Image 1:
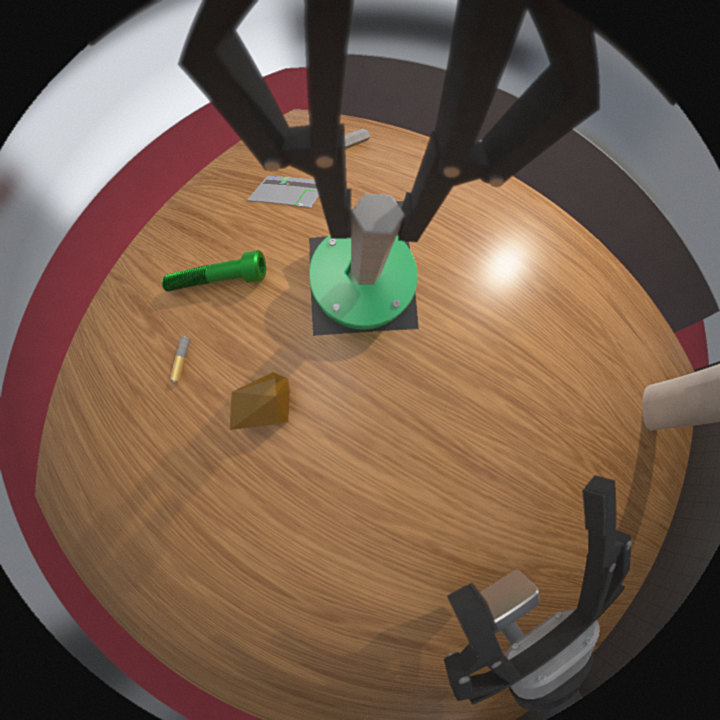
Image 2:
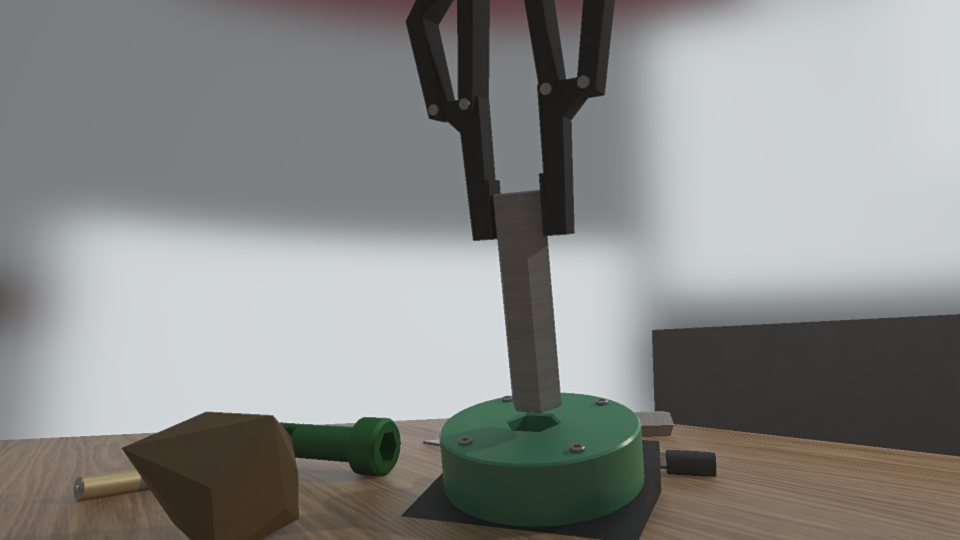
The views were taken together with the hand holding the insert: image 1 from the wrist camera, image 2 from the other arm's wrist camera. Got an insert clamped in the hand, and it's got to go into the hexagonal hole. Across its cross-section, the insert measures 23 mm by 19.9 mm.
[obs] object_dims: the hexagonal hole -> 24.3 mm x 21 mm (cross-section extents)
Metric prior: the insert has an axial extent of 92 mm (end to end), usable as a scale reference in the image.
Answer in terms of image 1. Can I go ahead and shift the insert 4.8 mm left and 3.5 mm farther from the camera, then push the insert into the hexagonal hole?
Not yet. Twist the insert 5 degrees counterclockwise, as seen from its tail end. Then make that move, and slide it straight in.
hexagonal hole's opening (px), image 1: (360, 271)
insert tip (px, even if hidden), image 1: (366, 272)
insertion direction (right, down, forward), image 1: [-0.01, -0.01, 1.00]
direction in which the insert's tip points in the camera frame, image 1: [-0.01, -0.04, 1.00]
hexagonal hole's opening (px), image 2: (532, 421)
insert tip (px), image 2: (536, 404)
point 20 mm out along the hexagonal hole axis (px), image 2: (528, 378)
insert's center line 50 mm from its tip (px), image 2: (526, 291)
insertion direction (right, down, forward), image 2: [0.09, 0.99, 0.09]
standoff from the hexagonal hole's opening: 9.5 mm
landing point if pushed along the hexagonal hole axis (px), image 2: (538, 425)
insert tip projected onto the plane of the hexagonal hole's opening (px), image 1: (365, 276)
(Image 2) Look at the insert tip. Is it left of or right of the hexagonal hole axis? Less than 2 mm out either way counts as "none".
right
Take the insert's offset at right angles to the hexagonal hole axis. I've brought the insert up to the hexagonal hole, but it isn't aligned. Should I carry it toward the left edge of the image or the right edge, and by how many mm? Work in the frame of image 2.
The left edge, 2.6 mm
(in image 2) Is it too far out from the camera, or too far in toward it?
Too far in toward the camera, 5.4 mm.
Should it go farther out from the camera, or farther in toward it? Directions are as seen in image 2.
Farther out from the camera, 5.4 mm.
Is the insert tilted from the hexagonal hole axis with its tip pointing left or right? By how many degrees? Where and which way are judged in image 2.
0 degrees
